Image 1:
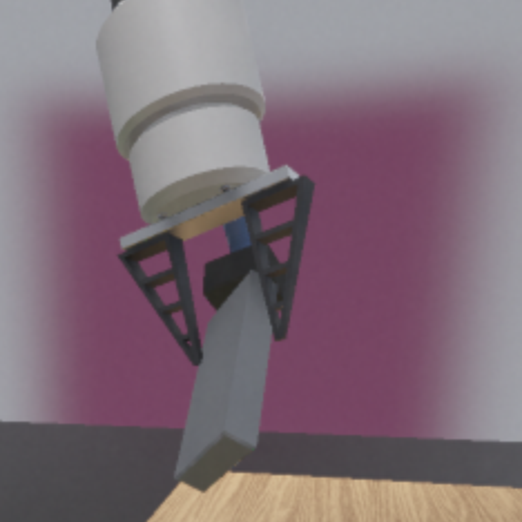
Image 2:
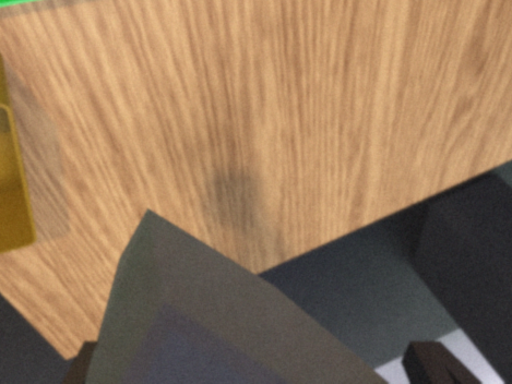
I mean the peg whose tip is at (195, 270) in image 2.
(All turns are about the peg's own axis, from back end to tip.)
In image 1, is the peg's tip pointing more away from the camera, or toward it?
Toward
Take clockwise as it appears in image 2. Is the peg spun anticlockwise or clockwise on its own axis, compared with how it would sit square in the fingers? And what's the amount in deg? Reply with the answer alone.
Clockwise, 31 degrees
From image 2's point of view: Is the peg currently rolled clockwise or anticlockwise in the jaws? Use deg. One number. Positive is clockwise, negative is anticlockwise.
31
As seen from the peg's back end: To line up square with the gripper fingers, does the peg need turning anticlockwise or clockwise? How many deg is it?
Anticlockwise, 31 degrees
